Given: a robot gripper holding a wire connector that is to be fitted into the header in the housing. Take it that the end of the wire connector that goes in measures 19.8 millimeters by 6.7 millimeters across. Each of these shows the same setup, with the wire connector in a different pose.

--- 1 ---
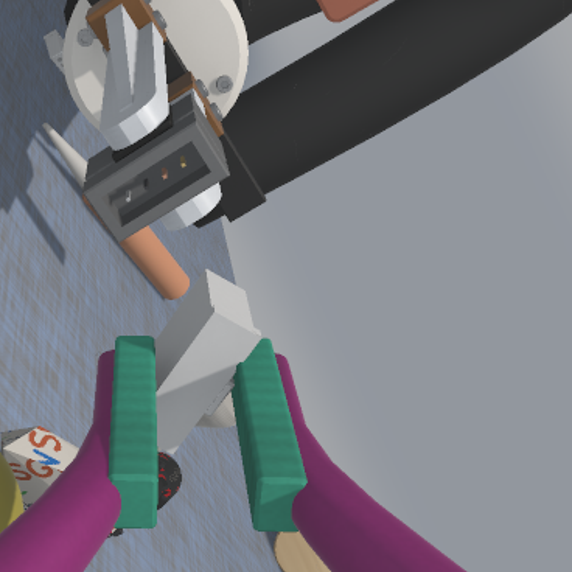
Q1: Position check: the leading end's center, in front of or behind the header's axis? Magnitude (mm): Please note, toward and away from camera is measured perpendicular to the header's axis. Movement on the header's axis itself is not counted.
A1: 6.0 mm behind
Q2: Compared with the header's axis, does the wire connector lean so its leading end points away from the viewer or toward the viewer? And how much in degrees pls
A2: 0 deg

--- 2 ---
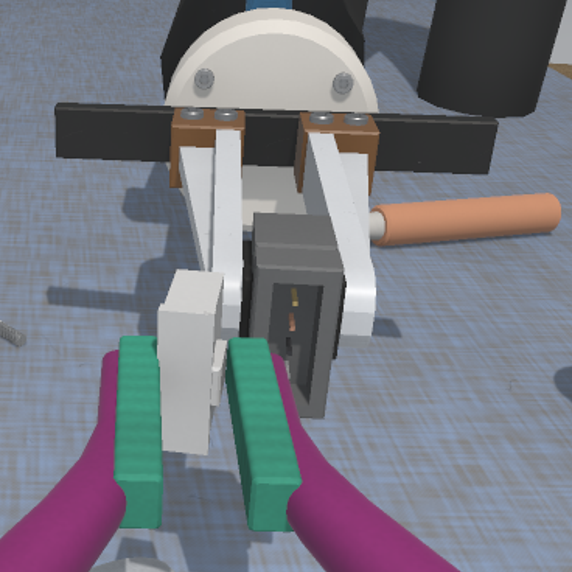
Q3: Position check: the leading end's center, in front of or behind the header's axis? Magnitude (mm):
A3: 4.5 mm in front
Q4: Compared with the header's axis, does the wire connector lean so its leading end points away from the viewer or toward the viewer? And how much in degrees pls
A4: 1 deg away

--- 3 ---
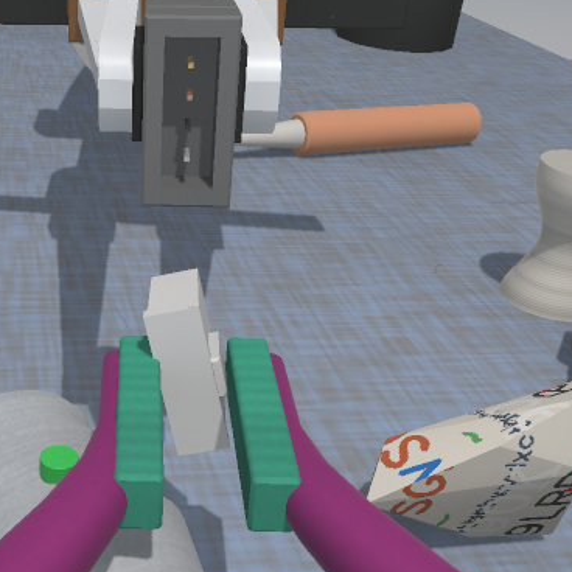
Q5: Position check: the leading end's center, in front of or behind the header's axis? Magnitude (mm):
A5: 31.1 mm behind
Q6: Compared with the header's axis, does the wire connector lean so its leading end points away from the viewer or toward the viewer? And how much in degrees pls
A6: 2 deg away

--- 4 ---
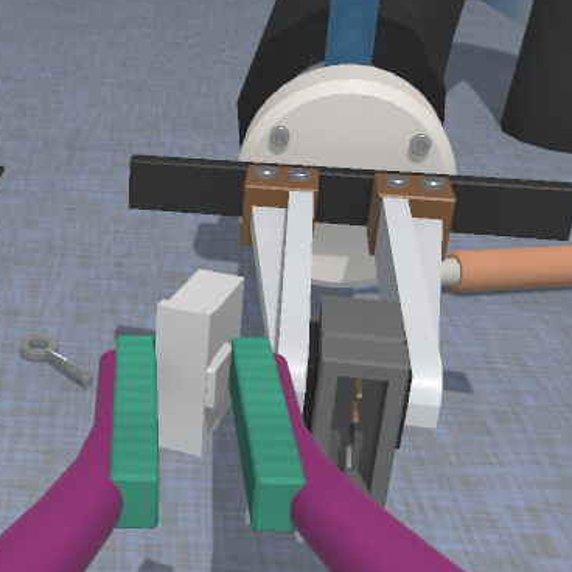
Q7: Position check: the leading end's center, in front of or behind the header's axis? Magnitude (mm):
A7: 16.1 mm in front
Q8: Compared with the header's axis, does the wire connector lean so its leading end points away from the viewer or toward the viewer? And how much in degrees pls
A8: 1 deg away

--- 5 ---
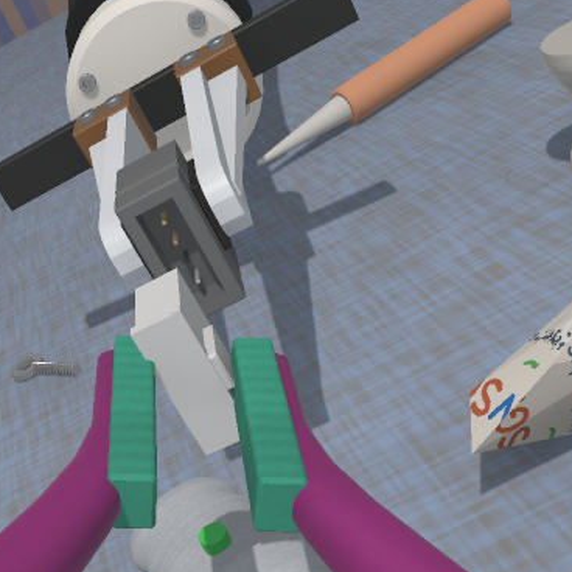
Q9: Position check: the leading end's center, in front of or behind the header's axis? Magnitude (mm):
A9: 0.2 mm behind
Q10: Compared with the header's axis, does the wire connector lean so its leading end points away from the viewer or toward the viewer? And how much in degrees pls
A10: 0 deg

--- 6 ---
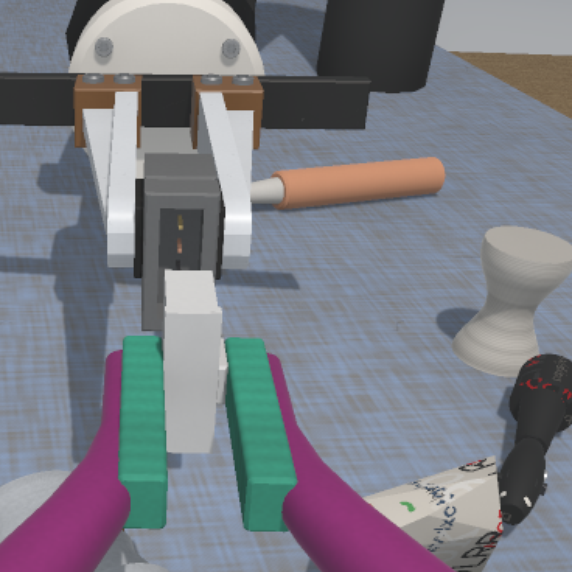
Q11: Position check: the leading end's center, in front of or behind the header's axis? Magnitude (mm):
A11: 0.0 mm
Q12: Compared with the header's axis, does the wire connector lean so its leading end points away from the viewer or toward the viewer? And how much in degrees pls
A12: 0 deg

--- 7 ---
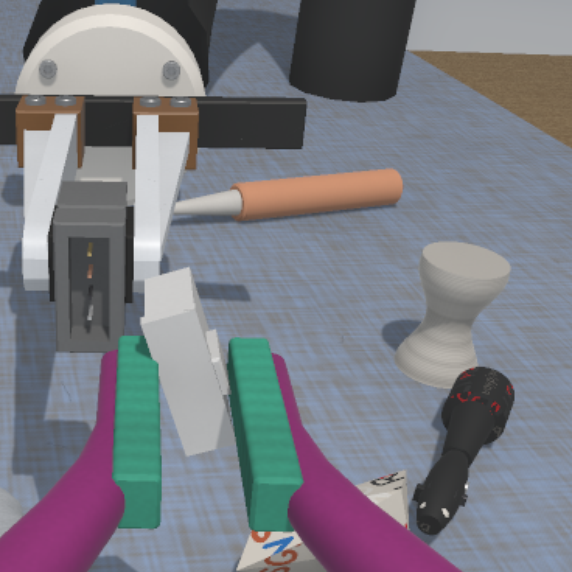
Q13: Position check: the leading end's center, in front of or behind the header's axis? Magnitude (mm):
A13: 7.1 mm in front
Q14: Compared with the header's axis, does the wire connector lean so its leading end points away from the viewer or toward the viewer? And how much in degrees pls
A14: 0 deg

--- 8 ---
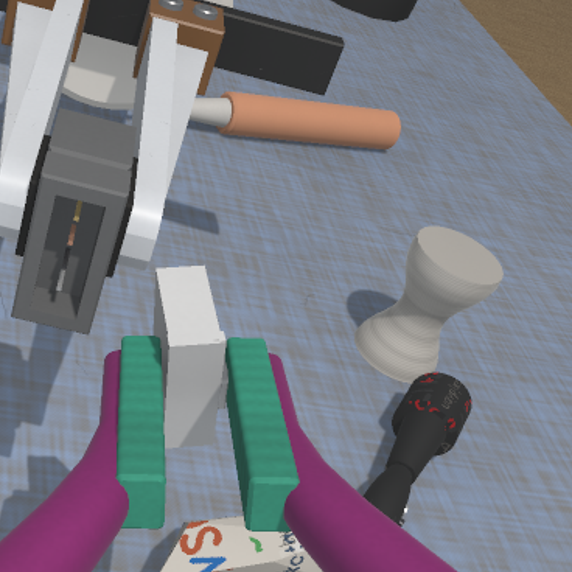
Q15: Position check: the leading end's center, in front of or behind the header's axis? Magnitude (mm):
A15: 4.3 mm behind
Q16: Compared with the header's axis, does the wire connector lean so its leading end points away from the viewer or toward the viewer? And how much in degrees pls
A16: 9 deg toward
